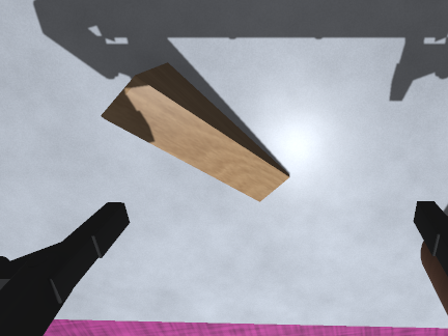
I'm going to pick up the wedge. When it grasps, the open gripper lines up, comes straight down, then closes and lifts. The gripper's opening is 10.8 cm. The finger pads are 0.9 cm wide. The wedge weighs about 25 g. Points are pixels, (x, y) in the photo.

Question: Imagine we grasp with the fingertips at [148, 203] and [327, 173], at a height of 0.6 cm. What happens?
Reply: It slips out of the fingers as they lift.
